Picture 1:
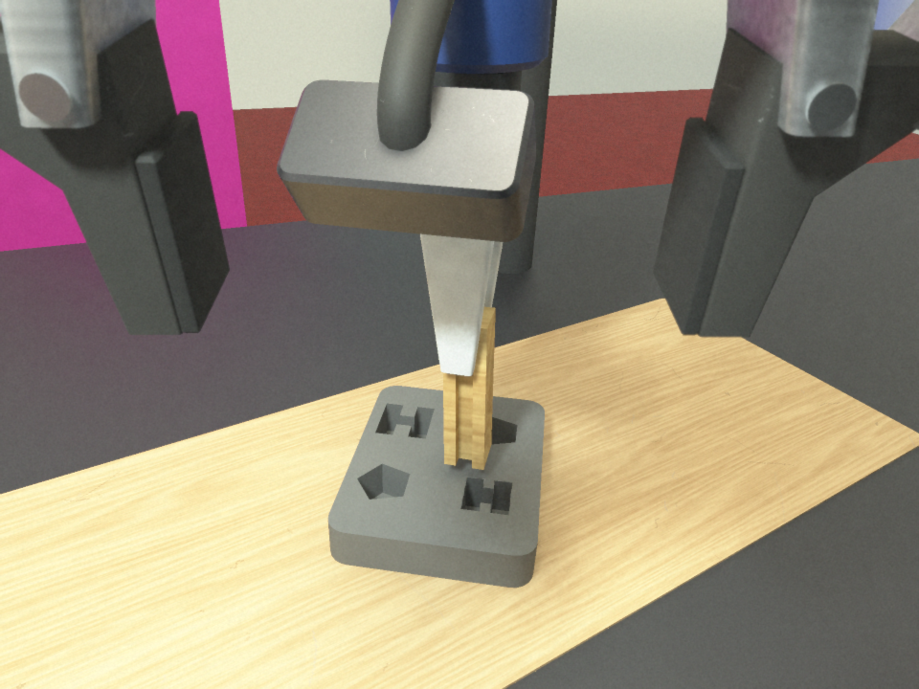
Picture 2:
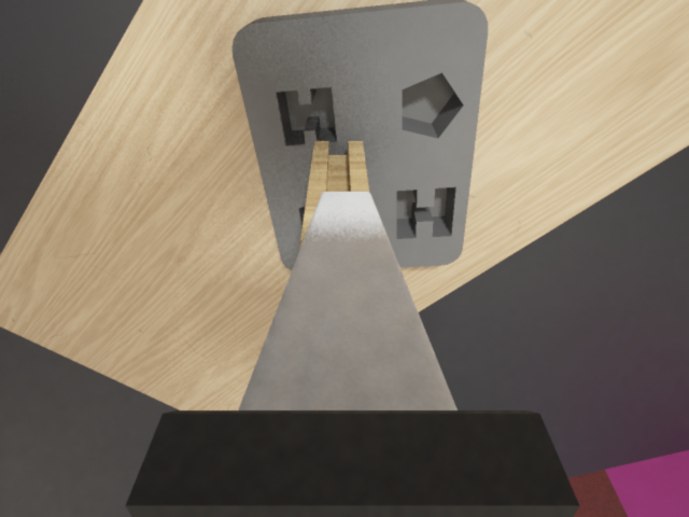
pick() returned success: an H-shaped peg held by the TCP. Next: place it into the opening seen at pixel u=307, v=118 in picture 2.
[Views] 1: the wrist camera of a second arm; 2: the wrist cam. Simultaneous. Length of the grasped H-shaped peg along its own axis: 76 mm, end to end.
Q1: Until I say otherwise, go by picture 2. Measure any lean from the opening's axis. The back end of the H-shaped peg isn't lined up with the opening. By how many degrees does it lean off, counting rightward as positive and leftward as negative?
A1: +2°

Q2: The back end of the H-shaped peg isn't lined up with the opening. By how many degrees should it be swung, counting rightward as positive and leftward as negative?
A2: -2°

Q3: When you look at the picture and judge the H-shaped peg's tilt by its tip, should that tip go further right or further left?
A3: The tip should go further right.

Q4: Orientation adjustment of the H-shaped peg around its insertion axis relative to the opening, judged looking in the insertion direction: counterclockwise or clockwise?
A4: counterclockwise

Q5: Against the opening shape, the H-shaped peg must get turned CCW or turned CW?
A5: CCW

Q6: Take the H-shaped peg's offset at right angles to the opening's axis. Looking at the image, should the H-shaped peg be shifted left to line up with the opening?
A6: Yes

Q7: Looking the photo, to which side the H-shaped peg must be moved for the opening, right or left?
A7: Left

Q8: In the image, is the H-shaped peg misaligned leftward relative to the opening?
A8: No

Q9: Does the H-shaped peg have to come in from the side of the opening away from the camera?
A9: Yes

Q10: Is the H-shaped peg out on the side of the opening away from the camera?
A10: Yes
